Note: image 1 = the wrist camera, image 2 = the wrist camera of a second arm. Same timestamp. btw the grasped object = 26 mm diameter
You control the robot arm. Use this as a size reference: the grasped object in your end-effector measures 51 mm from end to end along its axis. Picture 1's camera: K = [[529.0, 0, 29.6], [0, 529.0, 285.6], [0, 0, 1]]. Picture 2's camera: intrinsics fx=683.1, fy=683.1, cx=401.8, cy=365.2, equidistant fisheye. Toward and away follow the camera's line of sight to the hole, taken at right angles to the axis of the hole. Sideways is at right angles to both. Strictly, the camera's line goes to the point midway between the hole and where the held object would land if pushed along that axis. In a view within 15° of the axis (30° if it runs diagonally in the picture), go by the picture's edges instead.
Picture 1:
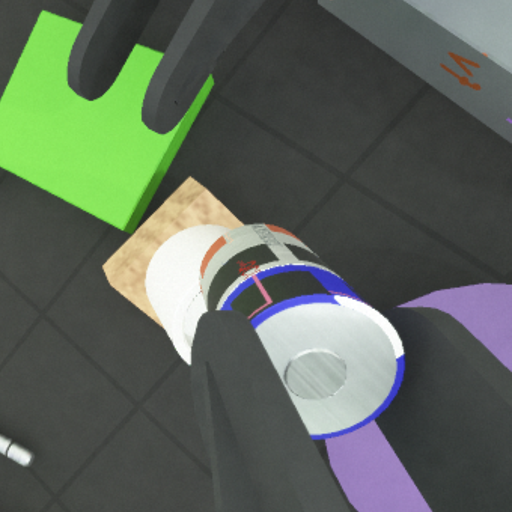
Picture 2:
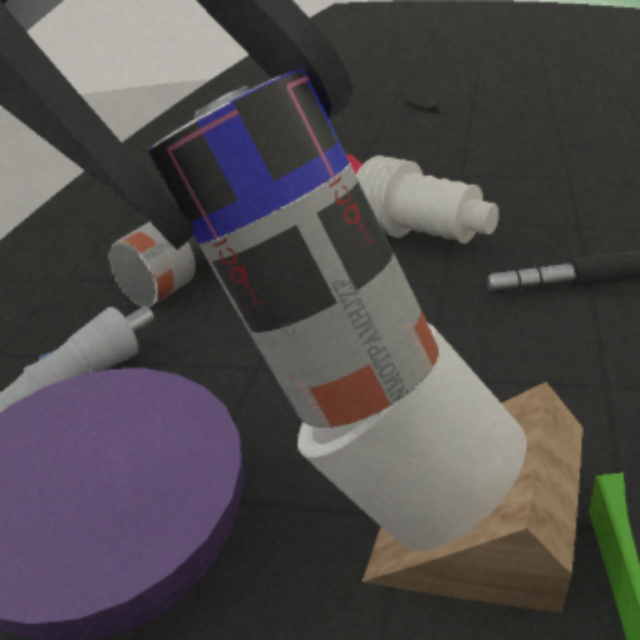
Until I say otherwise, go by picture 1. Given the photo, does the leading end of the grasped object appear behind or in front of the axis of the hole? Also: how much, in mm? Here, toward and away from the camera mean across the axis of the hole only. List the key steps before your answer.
Picture 1: leading end at [253, 275], hole at [237, 322]
Picture 2: leading end at [368, 380], hole at [362, 385]
Let g be the gap along the axis, d the offset away from picture 1's camera, and s the offset to the right in picture 1
s ≈ 11.0 mm
In picture 1 it looks -6.9 mm out along the axis: 0.61 g + 0.79 d - 0.05 s = -6.9
In picture 2 it looks -0.1 mm out along the axis: 0.95 g + 0.23 d - 0.23 s = -0.1
Solving: g = 5.5 mm, d = -12.3 mm
So: 12.3 mm in front
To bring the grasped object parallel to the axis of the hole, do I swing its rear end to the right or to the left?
Right
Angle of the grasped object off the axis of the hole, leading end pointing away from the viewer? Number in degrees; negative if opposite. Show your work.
If it were straight, the grasped object would be seen about 35° from end-on
It's seen about 21° from end-on
Its rear end leans 35 - 21 = 14° toward the viewer, so its leading end points away from the viewer
So: 14
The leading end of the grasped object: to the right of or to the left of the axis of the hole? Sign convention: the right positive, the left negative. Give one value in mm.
11.0
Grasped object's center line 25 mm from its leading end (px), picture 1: [277, 313]
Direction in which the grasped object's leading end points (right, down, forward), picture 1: [0.20, -0.33, 0.92]
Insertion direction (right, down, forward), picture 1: [-0.05, -0.43, 0.90]
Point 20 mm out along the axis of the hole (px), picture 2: [291, 311]
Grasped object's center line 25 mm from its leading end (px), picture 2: [298, 250]
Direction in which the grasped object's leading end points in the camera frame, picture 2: [0.41, 0.82, 0.40]
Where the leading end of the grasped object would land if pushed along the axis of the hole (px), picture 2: [390, 402]
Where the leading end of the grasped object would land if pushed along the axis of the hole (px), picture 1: [244, 266]
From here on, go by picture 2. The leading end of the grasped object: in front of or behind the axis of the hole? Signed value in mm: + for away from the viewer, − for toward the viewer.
-16.4
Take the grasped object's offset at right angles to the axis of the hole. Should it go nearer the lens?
No
